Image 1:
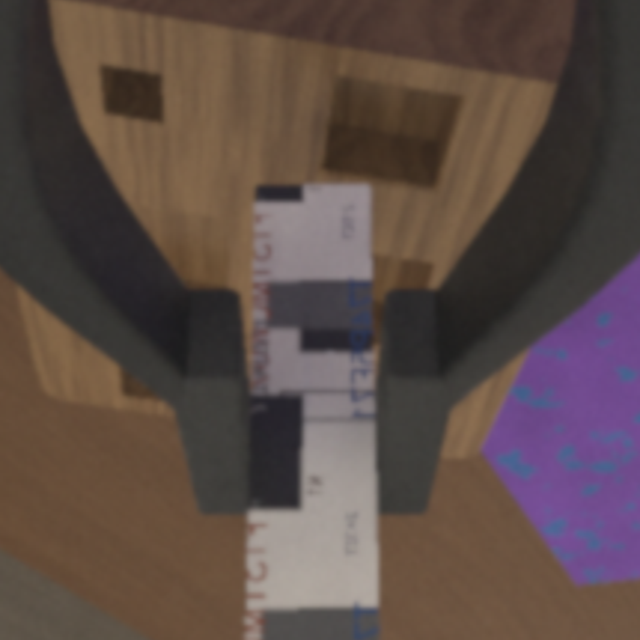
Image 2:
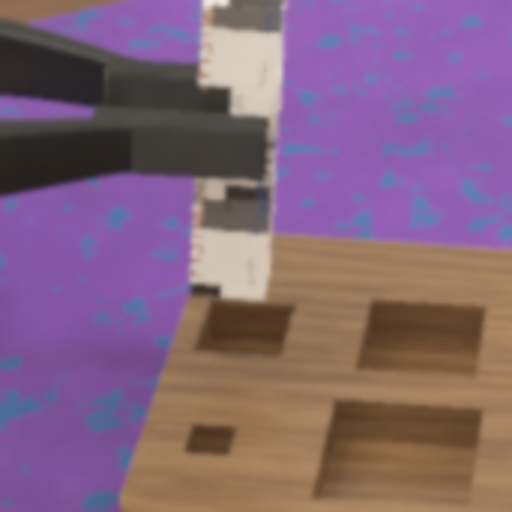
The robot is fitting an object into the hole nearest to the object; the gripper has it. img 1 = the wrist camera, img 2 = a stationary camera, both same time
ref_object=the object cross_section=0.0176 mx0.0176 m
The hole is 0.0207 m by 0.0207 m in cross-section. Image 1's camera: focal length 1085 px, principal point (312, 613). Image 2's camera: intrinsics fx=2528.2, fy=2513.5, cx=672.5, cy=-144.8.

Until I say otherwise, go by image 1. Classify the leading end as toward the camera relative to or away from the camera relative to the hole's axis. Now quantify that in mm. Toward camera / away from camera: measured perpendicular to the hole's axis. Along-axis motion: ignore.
toward, 1.7 mm

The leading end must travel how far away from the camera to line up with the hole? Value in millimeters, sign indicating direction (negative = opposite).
1.7

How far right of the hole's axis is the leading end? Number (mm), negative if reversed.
-10.7

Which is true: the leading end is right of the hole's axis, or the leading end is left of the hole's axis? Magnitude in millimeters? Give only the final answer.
left, 10.7 mm

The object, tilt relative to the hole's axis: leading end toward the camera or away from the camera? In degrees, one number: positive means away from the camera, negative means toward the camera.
-3

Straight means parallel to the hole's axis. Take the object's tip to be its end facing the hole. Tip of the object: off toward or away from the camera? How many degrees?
Toward, 3°

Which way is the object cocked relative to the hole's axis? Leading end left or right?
left

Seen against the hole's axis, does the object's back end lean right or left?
right
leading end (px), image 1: (312, 221)
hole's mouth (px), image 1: (387, 137)
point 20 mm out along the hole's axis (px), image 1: (377, 229)
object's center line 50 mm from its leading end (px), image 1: (312, 504)
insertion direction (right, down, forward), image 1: [0.11, -0.92, 0.37]
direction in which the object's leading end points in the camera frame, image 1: [0.00, -0.95, 0.32]
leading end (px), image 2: (230, 279)
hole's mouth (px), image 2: (244, 326)
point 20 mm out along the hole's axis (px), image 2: (243, 259)
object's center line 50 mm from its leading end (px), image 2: (240, 90)
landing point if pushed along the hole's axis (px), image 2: (231, 352)
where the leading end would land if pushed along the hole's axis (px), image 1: (326, 121)

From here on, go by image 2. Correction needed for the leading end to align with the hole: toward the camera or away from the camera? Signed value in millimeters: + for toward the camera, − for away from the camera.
-10.4

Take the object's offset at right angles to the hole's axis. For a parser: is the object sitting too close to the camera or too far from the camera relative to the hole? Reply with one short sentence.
It is too close to the camera.
